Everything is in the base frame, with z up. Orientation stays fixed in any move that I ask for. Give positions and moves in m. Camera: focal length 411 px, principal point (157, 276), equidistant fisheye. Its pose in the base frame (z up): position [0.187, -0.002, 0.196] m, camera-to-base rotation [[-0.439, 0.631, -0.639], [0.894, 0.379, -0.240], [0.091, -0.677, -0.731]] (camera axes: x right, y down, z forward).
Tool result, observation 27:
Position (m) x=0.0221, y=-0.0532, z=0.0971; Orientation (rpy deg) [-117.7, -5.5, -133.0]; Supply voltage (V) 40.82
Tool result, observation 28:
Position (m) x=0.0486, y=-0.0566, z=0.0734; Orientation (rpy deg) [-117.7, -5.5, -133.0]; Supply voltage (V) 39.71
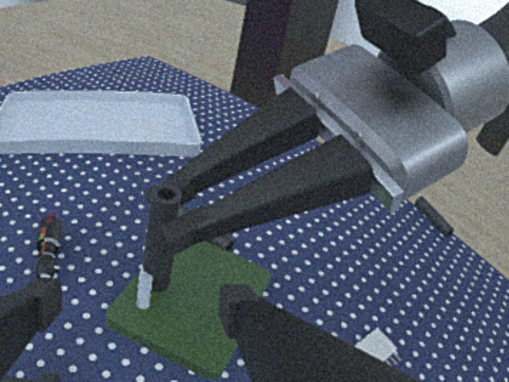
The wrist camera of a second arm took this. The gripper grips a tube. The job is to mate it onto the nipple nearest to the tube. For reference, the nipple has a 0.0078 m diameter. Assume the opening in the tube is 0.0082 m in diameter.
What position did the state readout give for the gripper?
x=0.0486, y=-0.0566, z=0.0734
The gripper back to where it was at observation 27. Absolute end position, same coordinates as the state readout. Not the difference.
x=0.0221, y=-0.0532, z=0.0971
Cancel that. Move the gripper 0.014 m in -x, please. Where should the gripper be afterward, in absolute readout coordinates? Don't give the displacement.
x=0.0346, y=-0.0566, z=0.0734
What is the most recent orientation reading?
[-117.7, -5.5, -133.0]
